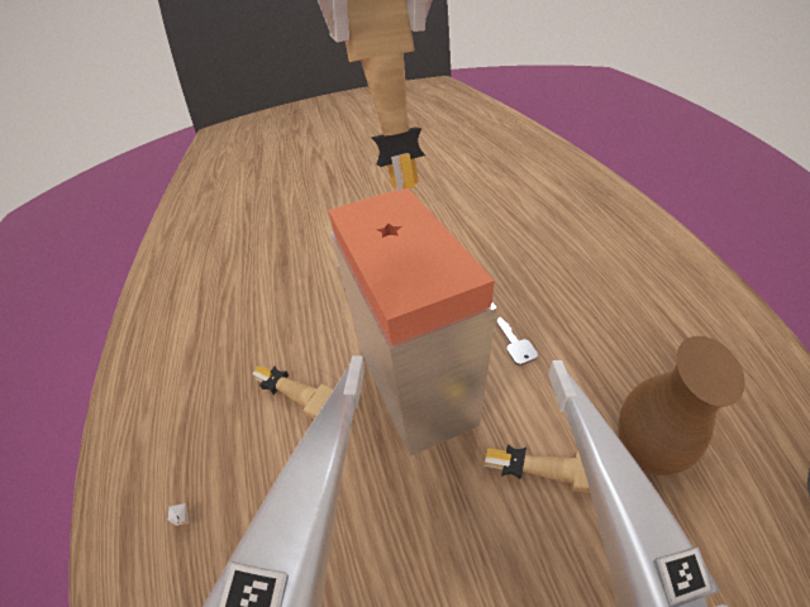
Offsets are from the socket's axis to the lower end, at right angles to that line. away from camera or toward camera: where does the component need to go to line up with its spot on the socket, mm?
away from camera, 9 mm

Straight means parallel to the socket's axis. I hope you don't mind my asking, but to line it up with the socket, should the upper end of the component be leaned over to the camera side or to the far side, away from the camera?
Camera side

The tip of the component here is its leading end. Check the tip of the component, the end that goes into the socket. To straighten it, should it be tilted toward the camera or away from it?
Away from it

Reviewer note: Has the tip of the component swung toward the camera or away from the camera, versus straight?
The tip has swung 10° toward the camera.

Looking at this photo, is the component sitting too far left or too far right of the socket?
It's sitting too far right.

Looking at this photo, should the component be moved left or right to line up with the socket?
It should be moved left.

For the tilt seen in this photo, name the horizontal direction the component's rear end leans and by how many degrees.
Left, 4°

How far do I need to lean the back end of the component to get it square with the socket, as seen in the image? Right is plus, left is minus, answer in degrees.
4°
